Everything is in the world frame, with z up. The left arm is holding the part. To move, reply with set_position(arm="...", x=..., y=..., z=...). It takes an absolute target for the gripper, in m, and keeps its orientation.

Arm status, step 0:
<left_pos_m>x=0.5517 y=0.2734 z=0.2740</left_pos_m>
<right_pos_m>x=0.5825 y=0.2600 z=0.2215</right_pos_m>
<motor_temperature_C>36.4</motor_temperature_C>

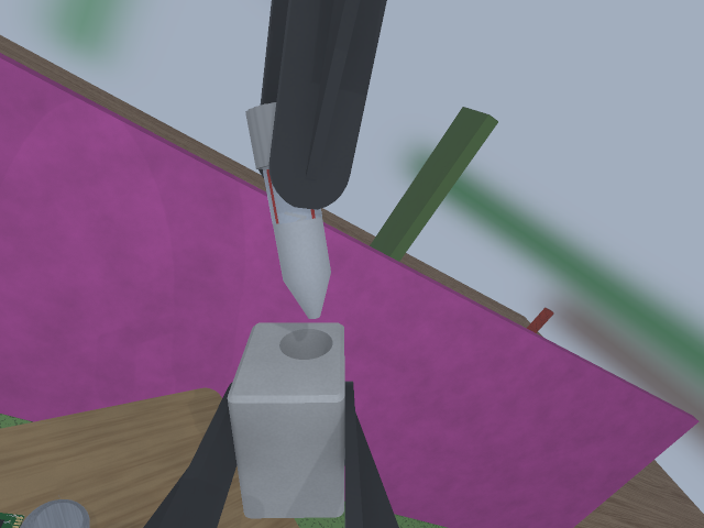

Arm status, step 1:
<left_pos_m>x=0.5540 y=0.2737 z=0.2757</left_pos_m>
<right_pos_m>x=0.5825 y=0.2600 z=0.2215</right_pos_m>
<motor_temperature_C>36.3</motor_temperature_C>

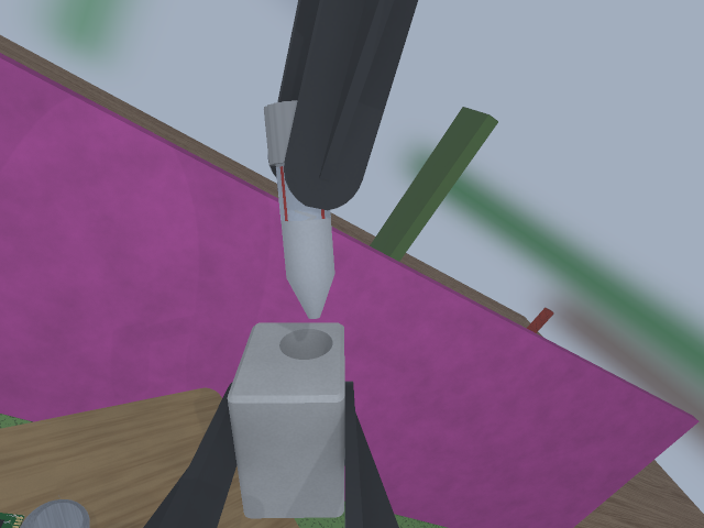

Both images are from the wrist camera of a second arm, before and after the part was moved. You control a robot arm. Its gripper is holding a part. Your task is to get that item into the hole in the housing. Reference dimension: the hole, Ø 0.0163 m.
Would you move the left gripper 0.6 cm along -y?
set_position(arm="left", x=0.5540, y=0.2677, z=0.2757)
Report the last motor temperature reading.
36.3 C
